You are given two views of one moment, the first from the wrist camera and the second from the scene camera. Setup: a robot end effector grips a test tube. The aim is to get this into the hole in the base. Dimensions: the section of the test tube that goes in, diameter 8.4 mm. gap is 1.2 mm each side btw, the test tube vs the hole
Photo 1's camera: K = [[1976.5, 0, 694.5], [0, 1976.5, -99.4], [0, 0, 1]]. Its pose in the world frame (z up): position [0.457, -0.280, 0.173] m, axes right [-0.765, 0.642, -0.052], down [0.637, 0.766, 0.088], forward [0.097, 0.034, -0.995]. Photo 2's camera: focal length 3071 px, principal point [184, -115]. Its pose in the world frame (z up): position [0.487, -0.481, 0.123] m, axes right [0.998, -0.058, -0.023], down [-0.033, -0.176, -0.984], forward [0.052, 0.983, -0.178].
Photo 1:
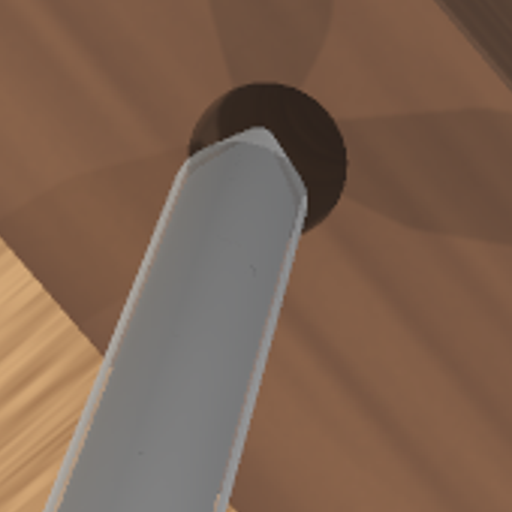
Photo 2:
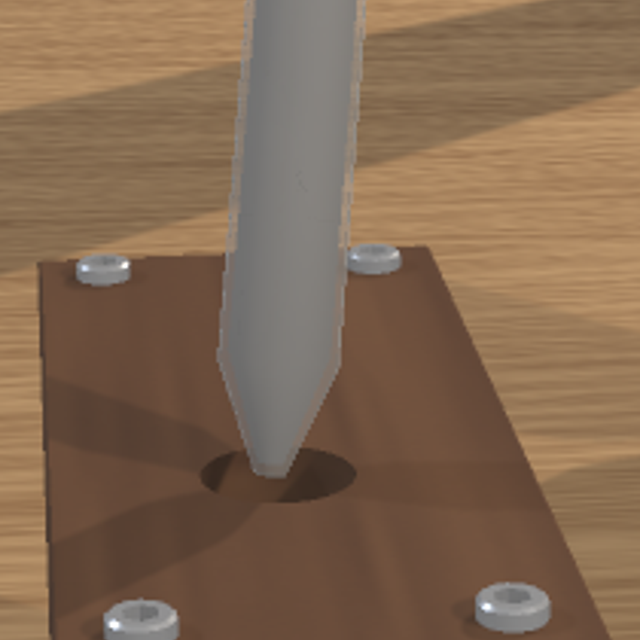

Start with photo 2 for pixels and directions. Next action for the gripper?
Swing the test tube's tail end 6° left and 17° closer to the camera, pivoting on its leading end. Move the test tube 1.5 mm farther from the camera. Then guide it straight in.
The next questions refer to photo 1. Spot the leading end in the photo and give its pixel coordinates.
[259, 141]
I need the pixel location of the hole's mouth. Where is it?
[267, 162]
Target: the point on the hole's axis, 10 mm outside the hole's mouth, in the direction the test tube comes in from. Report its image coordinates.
[223, 198]
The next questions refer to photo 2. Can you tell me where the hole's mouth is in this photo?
[278, 474]
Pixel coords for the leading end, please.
[269, 475]
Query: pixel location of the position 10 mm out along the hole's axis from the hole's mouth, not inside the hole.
[275, 335]
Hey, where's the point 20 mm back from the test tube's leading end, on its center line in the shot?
[292, 182]
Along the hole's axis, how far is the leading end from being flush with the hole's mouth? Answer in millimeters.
0.5 mm
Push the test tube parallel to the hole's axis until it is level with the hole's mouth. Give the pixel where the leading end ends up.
[269, 482]
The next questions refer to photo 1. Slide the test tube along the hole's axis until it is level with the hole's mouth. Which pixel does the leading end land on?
[261, 139]
